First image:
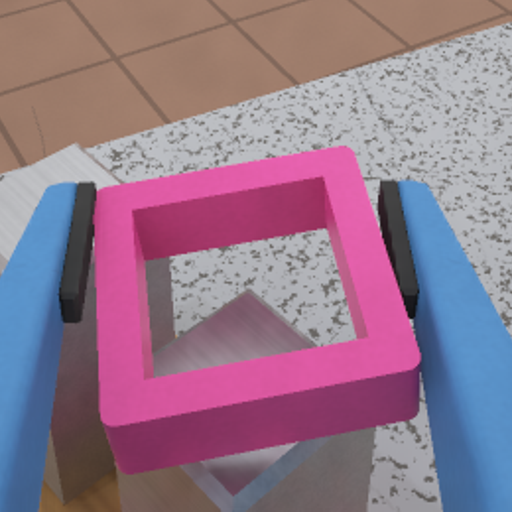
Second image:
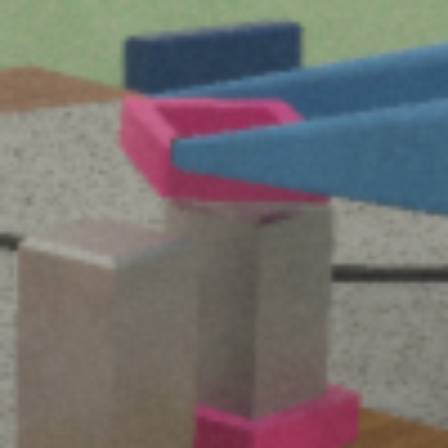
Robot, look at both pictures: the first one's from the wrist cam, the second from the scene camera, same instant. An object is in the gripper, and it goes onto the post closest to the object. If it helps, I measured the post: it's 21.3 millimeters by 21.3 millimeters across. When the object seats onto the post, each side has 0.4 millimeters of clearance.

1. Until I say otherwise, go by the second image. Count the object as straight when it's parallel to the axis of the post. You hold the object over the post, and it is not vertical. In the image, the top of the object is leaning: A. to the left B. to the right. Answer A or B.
B
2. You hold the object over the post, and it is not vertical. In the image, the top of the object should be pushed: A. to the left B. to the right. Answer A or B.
A
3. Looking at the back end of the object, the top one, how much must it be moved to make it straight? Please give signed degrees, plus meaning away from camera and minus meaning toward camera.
+4.4°
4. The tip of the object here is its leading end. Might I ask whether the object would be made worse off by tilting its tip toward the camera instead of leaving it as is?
No
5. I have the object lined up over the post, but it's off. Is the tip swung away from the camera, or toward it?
Away from the camera.
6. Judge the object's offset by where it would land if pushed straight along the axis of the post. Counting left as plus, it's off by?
5 mm
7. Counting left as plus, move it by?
-5 mm
